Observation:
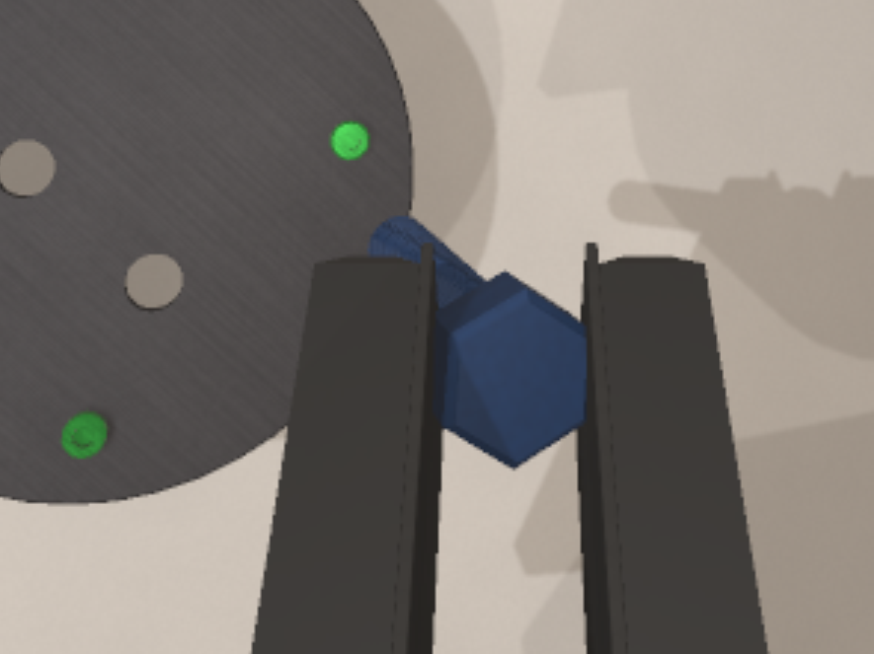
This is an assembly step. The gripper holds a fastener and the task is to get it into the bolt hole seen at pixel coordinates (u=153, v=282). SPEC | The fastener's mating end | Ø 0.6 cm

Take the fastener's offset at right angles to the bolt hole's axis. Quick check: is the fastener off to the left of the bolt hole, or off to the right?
It's off to the right.

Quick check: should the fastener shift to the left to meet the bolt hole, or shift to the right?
It should shift to the left.

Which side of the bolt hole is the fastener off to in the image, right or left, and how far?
Right, 23.5 mm

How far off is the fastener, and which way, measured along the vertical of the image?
8.6 mm toward the top

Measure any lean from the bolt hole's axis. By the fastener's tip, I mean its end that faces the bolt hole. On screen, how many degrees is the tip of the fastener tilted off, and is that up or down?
3.1°, up

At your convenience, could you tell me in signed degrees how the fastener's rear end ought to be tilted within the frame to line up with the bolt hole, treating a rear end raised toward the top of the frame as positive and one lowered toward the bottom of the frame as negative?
+3.1°

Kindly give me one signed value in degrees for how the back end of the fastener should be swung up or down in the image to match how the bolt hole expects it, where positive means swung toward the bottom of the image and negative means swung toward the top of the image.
-3.1°

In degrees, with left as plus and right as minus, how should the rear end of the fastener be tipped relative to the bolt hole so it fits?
+3.9°
